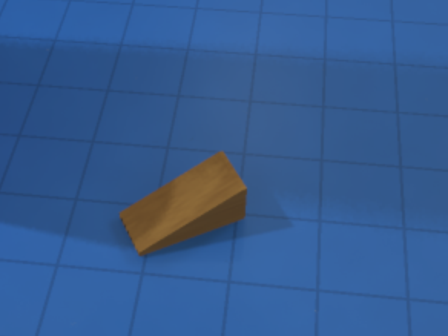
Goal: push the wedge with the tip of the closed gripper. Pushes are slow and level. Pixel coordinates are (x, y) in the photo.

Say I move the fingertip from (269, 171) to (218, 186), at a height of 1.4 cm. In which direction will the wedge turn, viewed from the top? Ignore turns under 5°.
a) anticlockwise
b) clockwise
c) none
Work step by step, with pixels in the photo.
In the photo, it goes mostly left.
The center of mass is at (195, 202). Projected to the push's height, it's at (194, 193).
The push's line passes through the center of mass.
Pushing left, through the center of mass, slides it with almost no turn.
Answer: c
